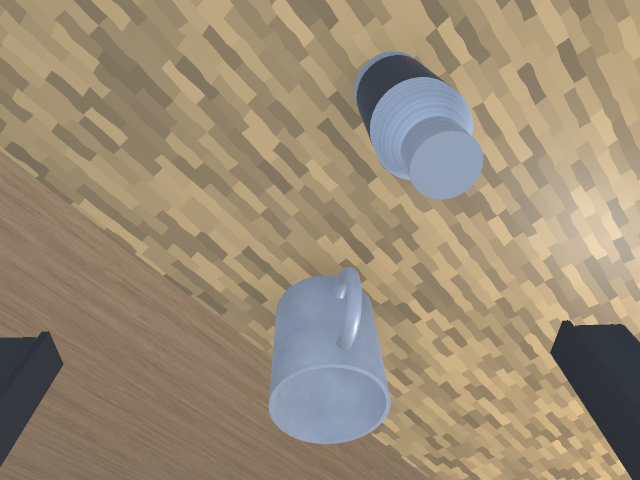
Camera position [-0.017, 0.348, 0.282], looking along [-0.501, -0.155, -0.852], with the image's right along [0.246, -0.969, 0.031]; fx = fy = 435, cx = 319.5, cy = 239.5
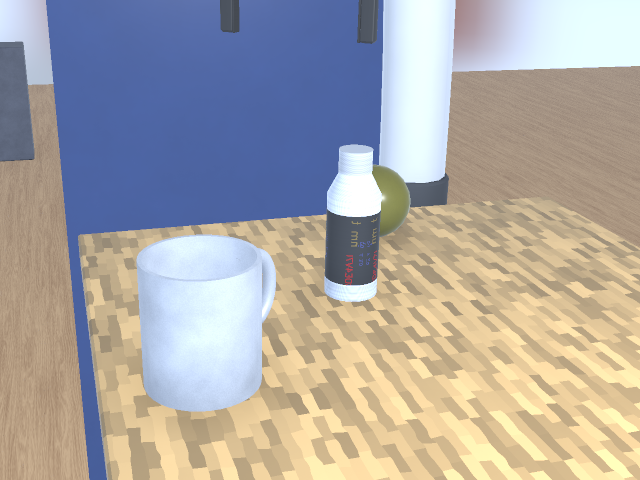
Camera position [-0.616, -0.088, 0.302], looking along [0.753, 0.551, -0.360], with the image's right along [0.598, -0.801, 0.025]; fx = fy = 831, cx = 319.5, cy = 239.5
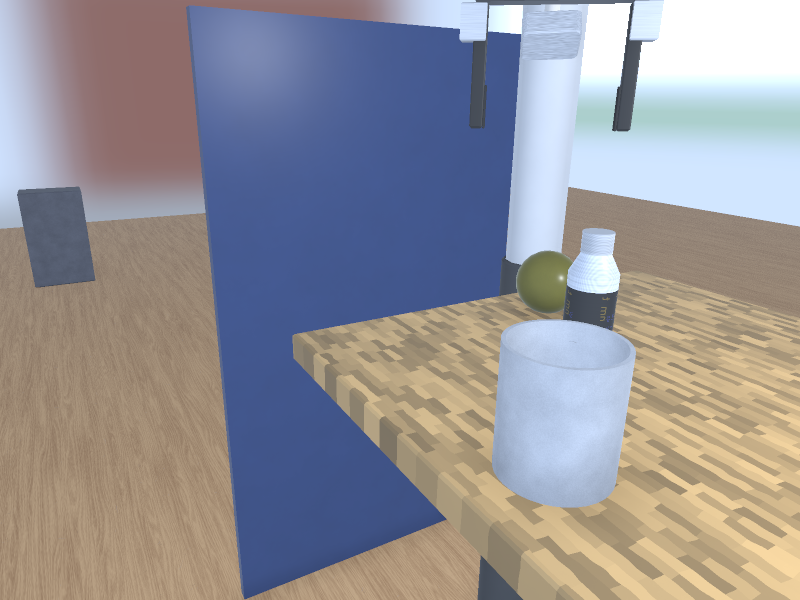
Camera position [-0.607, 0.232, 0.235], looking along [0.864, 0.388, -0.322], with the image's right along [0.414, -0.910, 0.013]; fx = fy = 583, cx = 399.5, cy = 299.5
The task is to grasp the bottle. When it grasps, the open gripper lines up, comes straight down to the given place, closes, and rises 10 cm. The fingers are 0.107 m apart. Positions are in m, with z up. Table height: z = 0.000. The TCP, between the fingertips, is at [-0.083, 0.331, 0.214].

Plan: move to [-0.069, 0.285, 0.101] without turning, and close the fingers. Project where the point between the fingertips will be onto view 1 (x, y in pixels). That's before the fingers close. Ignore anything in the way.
[418, 149]

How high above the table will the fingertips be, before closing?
0.101 m

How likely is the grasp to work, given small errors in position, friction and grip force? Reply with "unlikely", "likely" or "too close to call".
likely

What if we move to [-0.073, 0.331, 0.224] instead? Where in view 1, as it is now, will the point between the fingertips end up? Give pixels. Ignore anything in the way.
[323, 342]
